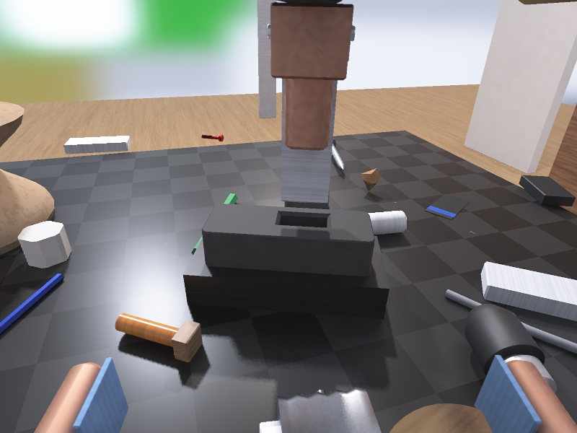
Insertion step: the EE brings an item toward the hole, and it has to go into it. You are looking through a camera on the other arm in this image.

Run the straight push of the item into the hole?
Yes. It's lined up and straight, so slide it straight in.
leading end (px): [304, 199]
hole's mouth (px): [303, 219]
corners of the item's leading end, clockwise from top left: [284, 194], [325, 196], [325, 203], [283, 201]
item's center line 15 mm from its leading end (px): [305, 169]
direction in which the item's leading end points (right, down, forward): [-0.02, 0.87, 0.49]
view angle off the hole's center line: 60°
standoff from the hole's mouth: 10.9 mm
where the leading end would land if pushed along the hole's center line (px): [303, 219]
